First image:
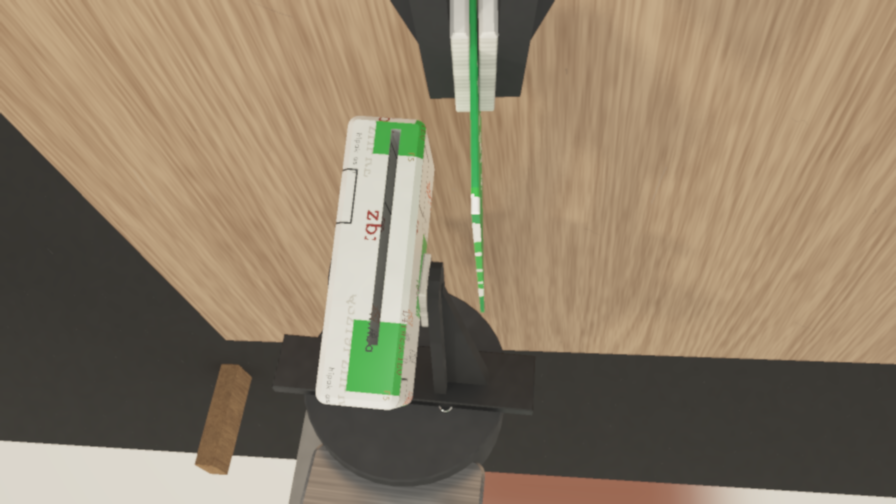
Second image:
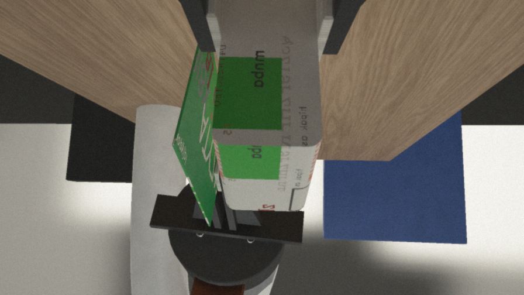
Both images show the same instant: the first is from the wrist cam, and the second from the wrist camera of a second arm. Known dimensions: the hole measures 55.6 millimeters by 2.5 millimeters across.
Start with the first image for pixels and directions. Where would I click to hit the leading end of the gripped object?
(480, 200)
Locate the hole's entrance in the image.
(384, 234)
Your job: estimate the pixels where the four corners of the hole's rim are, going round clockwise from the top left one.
(391, 128), (400, 129), (377, 345), (367, 344)
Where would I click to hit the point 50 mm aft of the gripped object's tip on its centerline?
(477, 116)
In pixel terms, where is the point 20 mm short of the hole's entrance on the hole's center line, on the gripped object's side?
(372, 215)
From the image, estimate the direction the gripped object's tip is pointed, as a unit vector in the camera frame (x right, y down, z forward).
[0.06, 0.21, 0.98]
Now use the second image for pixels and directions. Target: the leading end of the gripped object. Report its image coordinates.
(190, 74)
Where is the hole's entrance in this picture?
(259, 80)
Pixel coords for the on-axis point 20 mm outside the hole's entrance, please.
(259, 116)
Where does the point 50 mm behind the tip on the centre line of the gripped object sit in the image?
(210, 144)
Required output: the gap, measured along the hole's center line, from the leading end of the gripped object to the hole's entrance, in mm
8.1 mm
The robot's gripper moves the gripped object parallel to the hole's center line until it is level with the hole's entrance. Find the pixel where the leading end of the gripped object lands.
(187, 58)
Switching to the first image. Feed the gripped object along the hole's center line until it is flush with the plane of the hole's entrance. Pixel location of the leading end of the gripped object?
(480, 208)
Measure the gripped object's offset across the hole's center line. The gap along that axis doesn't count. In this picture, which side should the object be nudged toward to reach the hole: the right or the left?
It should be nudged toward the left.
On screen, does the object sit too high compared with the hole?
Yes
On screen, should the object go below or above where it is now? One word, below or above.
below
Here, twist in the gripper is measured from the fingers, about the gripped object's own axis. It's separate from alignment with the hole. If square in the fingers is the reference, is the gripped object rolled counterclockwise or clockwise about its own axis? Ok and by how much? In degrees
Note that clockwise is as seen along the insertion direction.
0.0°
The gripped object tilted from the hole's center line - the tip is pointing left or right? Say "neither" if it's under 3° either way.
neither
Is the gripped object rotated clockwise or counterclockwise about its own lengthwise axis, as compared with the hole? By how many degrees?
Counterclockwise, 5.5°
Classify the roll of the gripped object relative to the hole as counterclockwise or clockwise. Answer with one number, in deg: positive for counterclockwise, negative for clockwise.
+5.5
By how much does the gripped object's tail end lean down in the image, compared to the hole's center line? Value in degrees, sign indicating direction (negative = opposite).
-1.5
